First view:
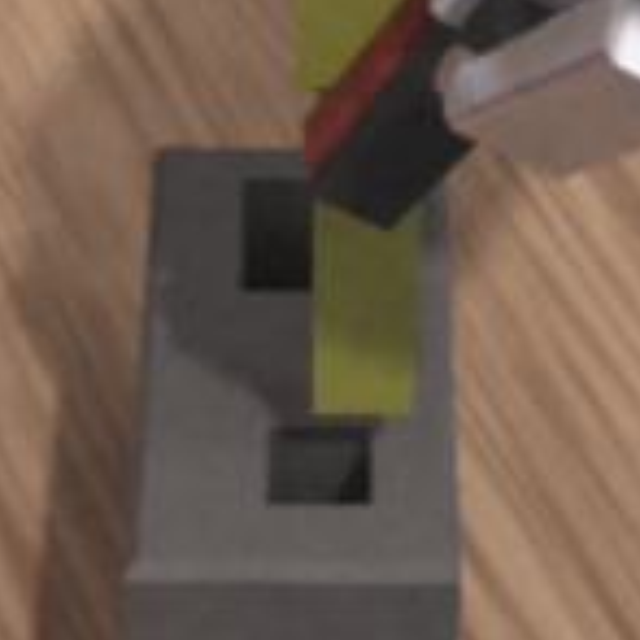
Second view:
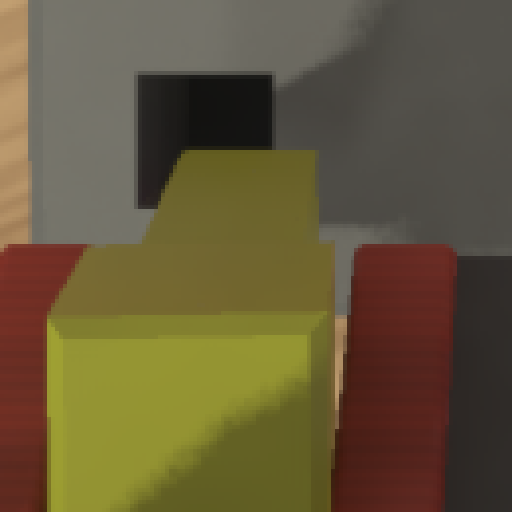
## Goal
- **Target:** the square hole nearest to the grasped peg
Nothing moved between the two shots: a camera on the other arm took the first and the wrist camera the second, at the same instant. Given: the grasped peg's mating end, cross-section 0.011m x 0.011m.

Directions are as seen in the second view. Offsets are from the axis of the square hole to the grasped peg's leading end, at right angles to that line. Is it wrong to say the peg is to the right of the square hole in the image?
No

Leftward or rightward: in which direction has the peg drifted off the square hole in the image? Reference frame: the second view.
Rightward

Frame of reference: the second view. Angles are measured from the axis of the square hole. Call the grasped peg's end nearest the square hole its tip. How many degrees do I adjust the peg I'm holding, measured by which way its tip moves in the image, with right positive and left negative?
5°

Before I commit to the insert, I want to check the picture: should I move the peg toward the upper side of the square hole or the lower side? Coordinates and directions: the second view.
Move it toward the upper side in the picture.

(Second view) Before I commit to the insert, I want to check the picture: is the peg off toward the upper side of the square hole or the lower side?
It's off toward the lower side in the picture.
